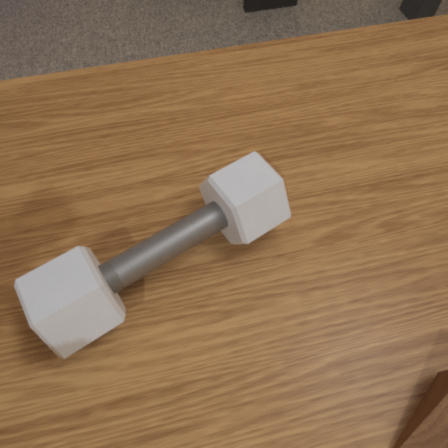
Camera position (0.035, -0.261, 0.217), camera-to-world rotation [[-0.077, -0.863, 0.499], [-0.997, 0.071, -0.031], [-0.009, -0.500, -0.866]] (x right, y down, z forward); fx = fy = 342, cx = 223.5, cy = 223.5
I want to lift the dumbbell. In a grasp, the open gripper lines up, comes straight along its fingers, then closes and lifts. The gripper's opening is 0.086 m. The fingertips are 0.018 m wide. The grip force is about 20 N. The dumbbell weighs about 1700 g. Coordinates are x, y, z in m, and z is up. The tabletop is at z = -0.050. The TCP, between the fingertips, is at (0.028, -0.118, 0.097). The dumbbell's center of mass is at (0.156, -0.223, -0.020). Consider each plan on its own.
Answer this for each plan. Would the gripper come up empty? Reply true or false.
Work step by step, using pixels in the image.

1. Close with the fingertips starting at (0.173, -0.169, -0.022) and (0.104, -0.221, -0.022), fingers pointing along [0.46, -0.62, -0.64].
Open fingertips: (98, 232) and (162, 313)
Their height above the table: 0.028 m
Way in: clear.
The fingers overlap it by 0.060 m from their tips.
They meet a corner or a slope.
That's too steep for friction to hold.
Answer: true

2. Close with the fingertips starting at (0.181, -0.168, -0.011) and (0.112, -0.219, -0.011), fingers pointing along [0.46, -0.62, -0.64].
Open fingertips: (93, 216) and (157, 297)
Their height above the table: 0.039 m
Way in: clear.
The fingers overlap it by 0.043 m from their tips.
They meet a corner or a slope.
That's too steep for friction to hold.
Answer: true
